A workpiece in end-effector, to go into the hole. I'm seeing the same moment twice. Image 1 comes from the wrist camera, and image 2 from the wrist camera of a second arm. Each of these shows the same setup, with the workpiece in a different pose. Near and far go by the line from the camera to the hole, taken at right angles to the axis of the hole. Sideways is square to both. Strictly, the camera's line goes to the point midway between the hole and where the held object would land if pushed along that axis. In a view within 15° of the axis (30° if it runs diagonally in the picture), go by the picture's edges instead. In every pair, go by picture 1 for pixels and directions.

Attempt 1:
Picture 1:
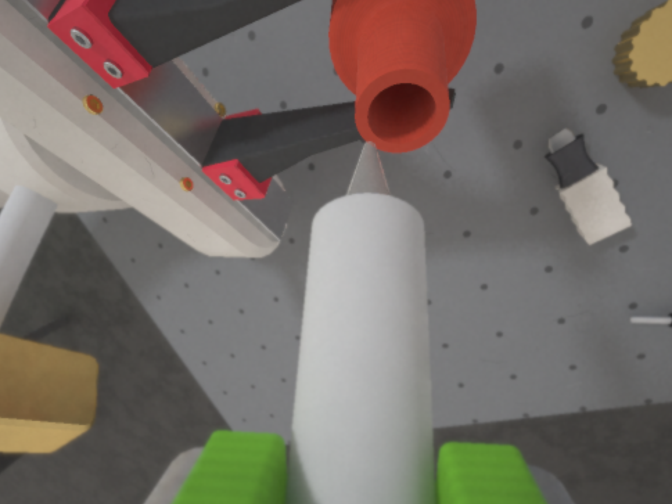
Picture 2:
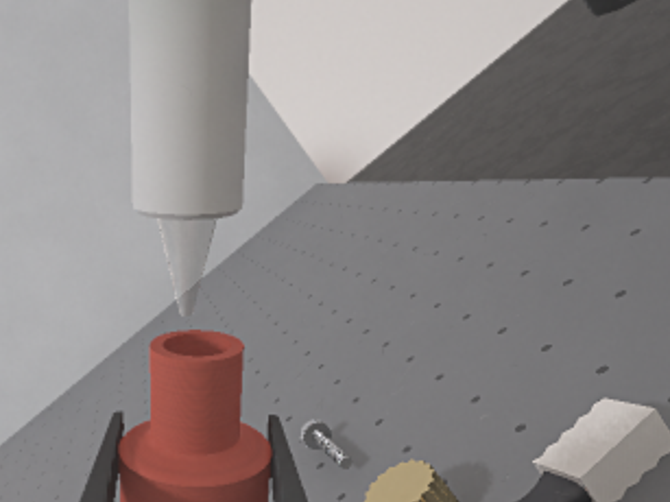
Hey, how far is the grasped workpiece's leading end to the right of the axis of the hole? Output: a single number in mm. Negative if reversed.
-6

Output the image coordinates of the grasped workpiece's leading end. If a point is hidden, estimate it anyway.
(369, 146)

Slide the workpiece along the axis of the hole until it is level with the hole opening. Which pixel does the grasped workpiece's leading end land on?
(370, 117)

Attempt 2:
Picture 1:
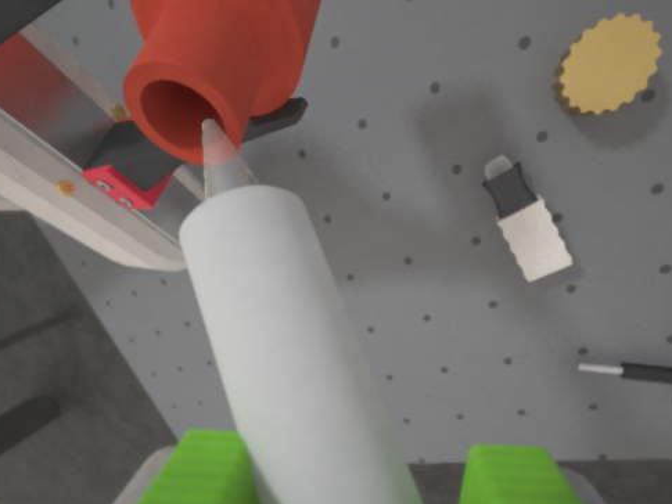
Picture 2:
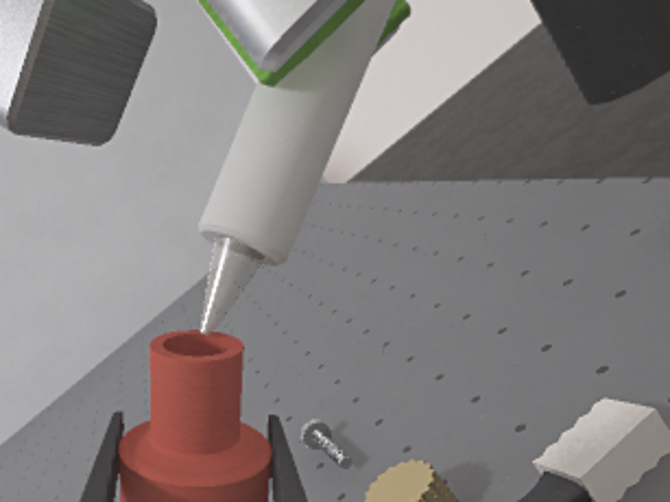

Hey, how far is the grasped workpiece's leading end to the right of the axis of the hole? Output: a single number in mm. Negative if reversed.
3

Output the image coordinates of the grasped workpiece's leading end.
(209, 124)

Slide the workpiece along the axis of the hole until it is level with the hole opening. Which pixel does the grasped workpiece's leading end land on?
(210, 121)

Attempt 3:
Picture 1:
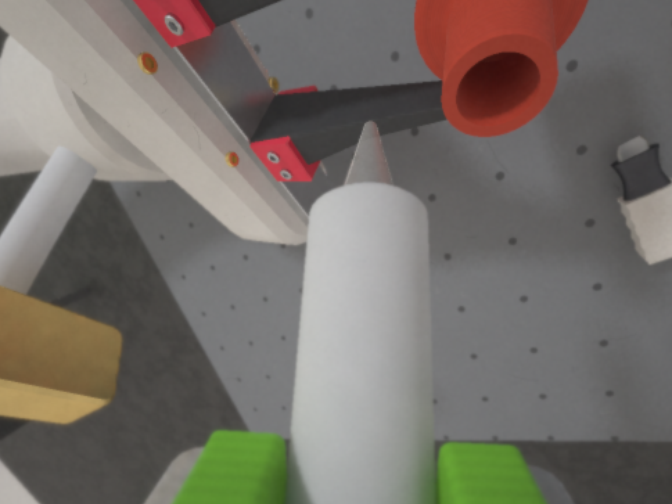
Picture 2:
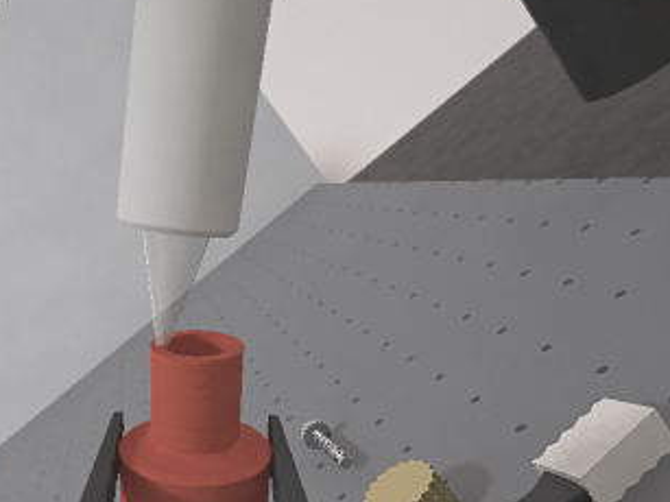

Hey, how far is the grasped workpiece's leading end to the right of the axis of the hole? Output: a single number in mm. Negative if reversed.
-21

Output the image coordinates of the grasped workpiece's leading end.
(370, 126)

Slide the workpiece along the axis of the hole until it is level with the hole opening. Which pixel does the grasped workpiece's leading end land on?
(375, 98)
